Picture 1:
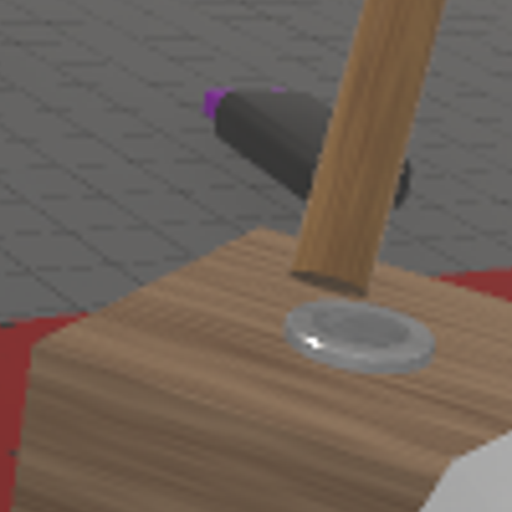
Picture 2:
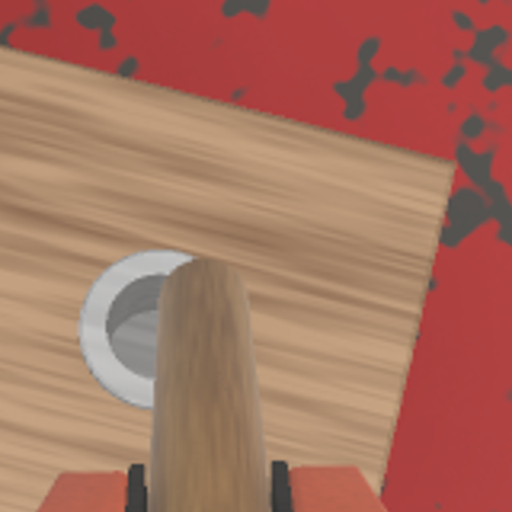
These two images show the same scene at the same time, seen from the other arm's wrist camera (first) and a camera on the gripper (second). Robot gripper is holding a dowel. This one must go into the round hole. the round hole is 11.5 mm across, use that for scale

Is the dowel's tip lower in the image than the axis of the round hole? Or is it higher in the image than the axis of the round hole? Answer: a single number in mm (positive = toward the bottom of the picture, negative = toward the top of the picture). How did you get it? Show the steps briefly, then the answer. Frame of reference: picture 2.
Tip at [203, 301], round hole at [160, 326]
Gap along the axis ≈ 4.9 mm
Pushed straight in, it lands at [201, 312]
Its miss has a component of 14.7 px toward the top of the picture
Scale that way ≈ 9.24 px/mm
Offset = 14.7 / 9.24 = 1.6 mm
=> -1.6
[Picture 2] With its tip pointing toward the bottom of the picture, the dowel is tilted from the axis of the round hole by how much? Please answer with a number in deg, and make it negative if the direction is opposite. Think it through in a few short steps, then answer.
Tip at [203, 301]
50 mm back along its center line: [208, 479]
If it were straight, that would be at [237, 147]
The difference has a component of 312.4 px toward the bottom of the picture
At about 12.59 px/mm, that's 312.4 / 12.59 = 24.8 mm
Its top leans asin(24.8 / 50) = 30° that way, so its tip points toward the top of the picture
=> -30
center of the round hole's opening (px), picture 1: [361, 327]
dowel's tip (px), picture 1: [328, 283]
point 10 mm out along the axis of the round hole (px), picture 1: [375, 244]
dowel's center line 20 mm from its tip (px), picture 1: [373, 116]
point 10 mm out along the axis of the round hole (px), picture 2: [163, 304]
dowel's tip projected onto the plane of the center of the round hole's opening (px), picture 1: [321, 323]
